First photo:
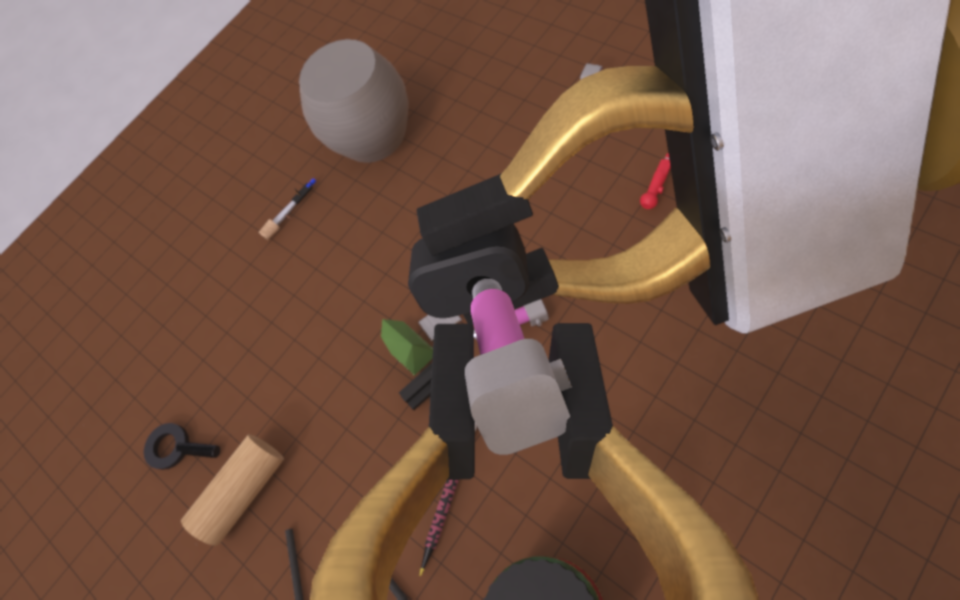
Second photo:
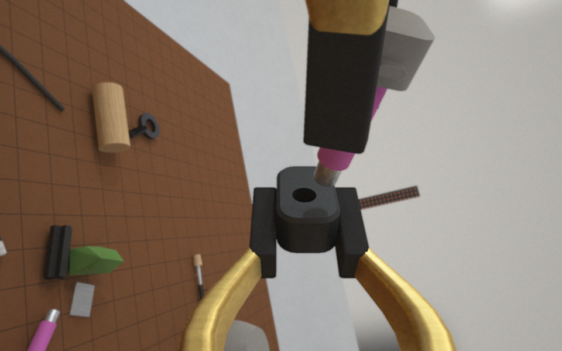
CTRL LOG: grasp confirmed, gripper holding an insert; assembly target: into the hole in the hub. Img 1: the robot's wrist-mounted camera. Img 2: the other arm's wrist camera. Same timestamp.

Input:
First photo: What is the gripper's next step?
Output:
Tilt the insert's tail end 6.2 degrees to the left and 15.3 degrees further from the camera, pivoting on its leading end. Shift the insert 1.7 mm to the left and 7.4 mm further from the camera. Then slide it straight in.
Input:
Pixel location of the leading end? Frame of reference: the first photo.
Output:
(487, 291)
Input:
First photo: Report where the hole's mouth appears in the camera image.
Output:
(481, 287)
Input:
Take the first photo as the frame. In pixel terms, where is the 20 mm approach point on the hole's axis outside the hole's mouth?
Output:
(482, 334)
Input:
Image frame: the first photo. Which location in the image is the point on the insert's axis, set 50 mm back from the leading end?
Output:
(516, 397)
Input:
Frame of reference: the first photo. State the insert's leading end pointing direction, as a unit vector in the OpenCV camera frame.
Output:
[-0.12, -0.46, 0.88]
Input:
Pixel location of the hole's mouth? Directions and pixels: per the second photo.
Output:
(304, 194)
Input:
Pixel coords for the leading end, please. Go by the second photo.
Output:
(324, 178)
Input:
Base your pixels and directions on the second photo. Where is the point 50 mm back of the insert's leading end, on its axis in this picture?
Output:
(385, 43)
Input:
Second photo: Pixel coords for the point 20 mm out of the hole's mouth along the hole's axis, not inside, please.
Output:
(306, 148)
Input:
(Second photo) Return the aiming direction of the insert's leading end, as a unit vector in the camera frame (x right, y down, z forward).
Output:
[-0.22, 0.69, 0.69]
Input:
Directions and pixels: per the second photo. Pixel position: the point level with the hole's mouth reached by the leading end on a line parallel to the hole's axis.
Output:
(322, 201)
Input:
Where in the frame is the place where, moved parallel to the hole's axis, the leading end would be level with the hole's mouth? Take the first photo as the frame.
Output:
(486, 268)
